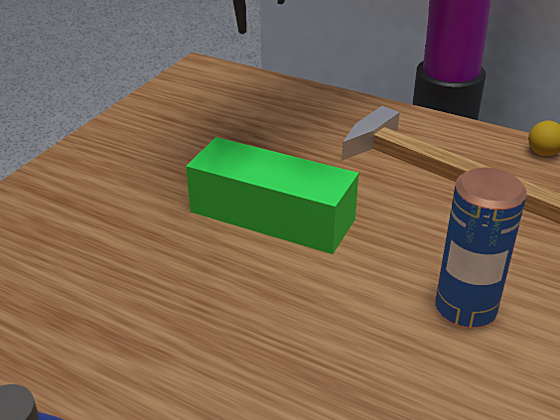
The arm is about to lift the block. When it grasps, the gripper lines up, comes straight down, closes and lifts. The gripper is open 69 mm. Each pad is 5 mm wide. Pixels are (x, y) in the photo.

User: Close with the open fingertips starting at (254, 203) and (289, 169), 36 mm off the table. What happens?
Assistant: It's held firmly, and lifts cleanly.
